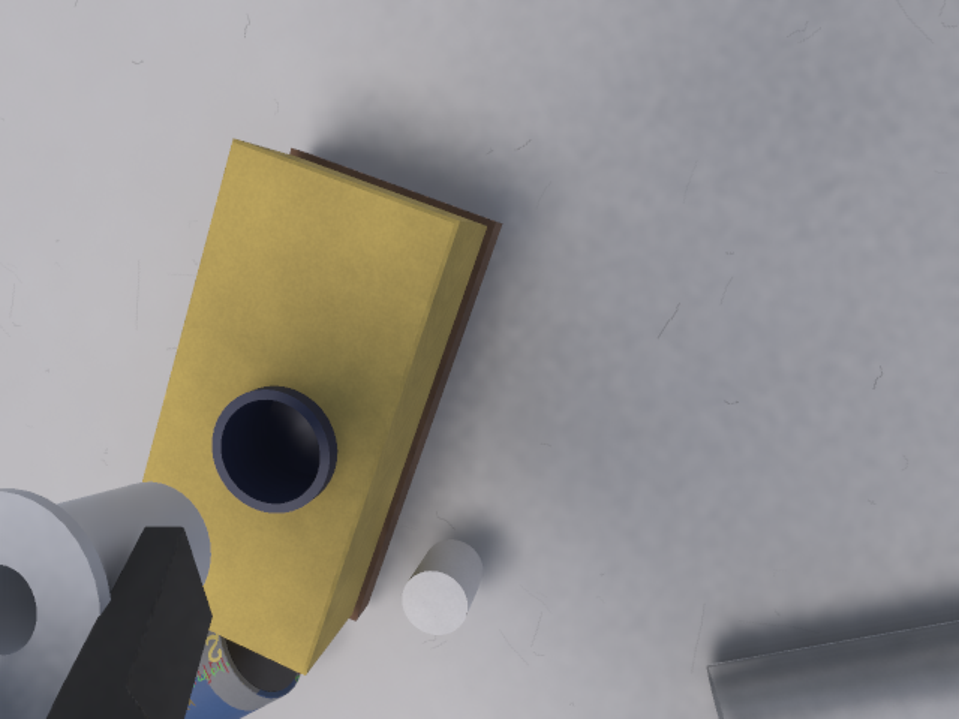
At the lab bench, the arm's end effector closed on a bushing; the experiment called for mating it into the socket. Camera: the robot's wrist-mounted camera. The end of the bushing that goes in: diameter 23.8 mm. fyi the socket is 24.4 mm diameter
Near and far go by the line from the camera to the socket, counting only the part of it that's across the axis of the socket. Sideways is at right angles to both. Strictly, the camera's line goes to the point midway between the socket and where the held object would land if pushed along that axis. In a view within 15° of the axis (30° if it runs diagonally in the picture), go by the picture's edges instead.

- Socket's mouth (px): (269, 452)
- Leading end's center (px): (151, 548)
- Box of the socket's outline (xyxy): [221, 399, 319, 503]
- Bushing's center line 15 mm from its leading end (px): (86, 574)
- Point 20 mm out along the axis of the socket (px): (221, 479)
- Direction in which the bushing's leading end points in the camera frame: [0.23, -0.01, 0.97]
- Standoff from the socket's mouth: 38.5 mm
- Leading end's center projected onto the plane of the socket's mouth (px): (259, 481)

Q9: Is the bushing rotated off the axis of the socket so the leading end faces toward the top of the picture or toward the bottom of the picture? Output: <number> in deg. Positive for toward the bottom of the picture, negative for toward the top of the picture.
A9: 8

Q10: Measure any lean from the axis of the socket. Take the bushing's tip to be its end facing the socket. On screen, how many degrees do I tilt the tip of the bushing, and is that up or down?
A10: 8°, up

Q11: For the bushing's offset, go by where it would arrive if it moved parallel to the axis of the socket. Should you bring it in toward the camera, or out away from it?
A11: In toward the camera
